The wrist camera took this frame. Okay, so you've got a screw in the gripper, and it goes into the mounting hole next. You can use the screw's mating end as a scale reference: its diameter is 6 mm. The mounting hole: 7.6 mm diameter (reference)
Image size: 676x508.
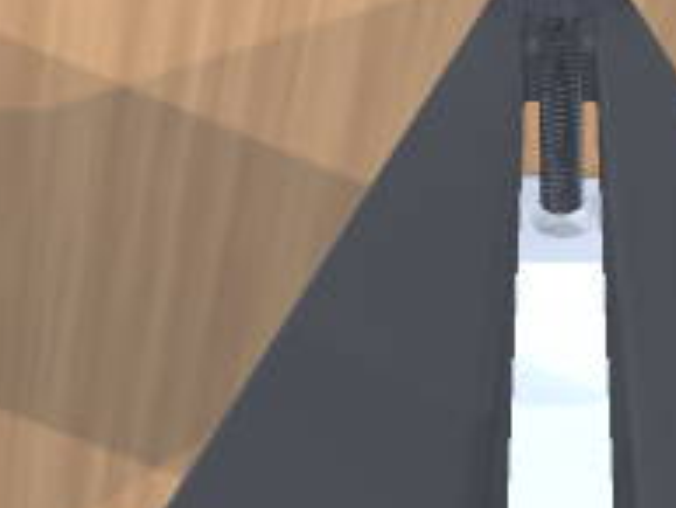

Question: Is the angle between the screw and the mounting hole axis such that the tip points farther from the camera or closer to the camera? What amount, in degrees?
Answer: closer, 0.2°

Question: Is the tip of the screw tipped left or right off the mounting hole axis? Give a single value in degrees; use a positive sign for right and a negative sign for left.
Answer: 0.2

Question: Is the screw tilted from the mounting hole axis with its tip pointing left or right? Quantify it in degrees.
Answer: right, 0.2°

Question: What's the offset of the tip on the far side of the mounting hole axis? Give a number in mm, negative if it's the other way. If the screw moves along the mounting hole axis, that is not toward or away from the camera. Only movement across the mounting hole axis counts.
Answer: 0.6

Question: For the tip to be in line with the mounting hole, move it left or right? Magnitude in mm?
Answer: right, 0.3 mm
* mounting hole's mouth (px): (563, 219)
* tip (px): (561, 204)
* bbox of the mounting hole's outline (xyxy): [536, 204, 591, 234]
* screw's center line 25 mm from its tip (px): (561, 36)
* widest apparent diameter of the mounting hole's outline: 55 px
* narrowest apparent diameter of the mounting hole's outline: 30 px
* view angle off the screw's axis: 58.4°
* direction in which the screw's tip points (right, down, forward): [0.00, 0.92, 0.40]
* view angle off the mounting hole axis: 57.6°
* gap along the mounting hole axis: 2.0 mm
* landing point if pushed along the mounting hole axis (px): (561, 217)
